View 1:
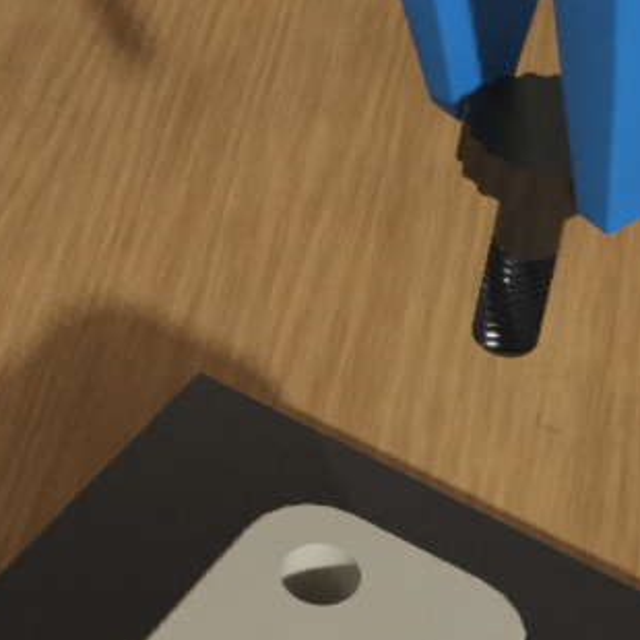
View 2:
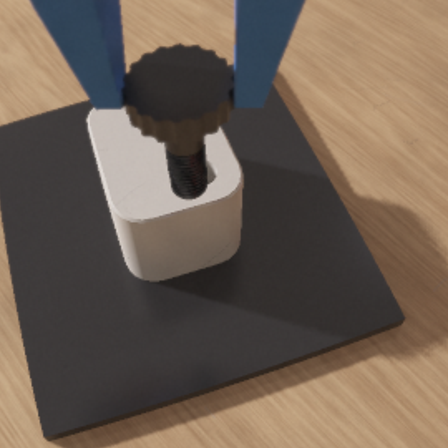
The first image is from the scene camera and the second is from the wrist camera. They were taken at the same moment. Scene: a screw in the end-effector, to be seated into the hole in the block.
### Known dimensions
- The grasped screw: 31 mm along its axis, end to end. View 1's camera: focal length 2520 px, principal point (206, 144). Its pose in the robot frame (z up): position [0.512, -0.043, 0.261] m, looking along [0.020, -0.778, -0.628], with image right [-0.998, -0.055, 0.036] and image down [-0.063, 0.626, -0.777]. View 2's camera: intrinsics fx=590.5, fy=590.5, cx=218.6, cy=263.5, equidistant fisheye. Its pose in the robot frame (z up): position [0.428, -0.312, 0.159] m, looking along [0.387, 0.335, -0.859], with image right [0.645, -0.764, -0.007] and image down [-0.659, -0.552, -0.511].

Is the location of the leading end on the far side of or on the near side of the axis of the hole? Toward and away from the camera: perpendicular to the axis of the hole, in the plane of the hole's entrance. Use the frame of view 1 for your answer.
Far side

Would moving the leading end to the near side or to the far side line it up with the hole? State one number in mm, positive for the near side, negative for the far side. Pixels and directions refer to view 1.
17

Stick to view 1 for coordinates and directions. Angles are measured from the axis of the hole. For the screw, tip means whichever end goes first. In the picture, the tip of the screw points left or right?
left
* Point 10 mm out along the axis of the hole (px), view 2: (198, 147)
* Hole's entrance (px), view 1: (320, 574)
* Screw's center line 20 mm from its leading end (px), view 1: (534, 202)
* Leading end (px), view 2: (189, 185)

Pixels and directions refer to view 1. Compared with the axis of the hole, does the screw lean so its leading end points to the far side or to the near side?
Near side

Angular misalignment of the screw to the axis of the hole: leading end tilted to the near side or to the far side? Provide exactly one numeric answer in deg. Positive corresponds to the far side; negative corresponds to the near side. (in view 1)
-2
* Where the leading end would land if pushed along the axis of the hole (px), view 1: (481, 489)
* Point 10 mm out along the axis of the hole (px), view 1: (326, 516)
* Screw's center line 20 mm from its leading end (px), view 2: (182, 122)
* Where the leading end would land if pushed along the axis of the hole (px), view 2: (194, 250)
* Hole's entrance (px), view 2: (199, 172)
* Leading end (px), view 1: (504, 336)
